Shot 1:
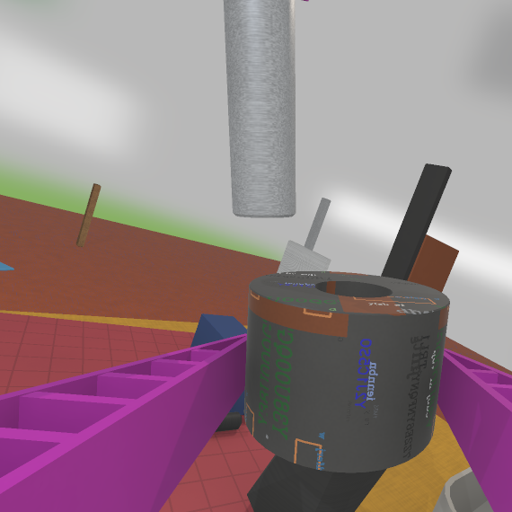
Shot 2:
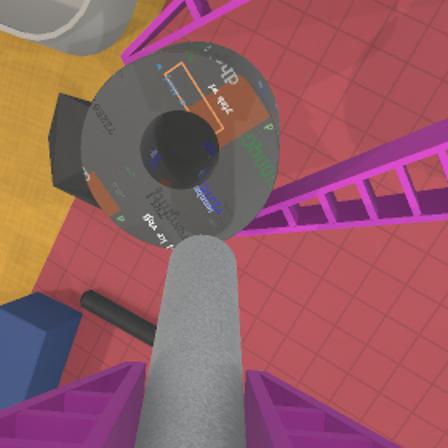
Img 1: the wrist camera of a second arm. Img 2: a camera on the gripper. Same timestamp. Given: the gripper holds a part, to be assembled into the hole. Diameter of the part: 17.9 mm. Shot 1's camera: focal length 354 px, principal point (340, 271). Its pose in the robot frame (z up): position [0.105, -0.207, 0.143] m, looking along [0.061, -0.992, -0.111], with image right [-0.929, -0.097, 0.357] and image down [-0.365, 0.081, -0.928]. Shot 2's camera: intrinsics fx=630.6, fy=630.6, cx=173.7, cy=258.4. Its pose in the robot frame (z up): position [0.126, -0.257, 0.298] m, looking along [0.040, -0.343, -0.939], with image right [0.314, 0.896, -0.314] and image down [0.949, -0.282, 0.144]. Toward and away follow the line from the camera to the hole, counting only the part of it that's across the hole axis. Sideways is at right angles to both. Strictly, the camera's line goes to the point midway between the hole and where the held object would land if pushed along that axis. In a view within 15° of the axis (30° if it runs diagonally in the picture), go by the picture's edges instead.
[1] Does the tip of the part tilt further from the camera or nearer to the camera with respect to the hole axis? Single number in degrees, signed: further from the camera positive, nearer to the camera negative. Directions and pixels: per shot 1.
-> 4
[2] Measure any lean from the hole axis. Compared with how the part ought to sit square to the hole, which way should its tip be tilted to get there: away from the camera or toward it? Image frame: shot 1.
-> Toward it
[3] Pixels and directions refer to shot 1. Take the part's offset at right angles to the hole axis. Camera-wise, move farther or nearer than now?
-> Nearer
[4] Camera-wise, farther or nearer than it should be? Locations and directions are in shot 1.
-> Farther
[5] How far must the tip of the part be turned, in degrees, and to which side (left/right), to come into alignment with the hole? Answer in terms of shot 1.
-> 3 degrees, left
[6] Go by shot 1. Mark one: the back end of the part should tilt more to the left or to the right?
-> right
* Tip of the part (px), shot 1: (264, 215)
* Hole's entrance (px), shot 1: (353, 288)
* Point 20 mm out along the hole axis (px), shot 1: (359, 218)
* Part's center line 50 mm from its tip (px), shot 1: (260, 21)
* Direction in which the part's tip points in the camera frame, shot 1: [-0.02, 0.97, 0.22]
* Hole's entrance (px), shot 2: (179, 150)
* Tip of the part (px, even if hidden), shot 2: (202, 264)
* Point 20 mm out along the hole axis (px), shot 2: (167, 169)
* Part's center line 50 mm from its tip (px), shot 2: (195, 369)
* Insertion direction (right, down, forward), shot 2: [0.16, -0.39, 0.91]
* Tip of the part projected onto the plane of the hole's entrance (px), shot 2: (210, 239)
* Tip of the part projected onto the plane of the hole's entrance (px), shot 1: (262, 278)
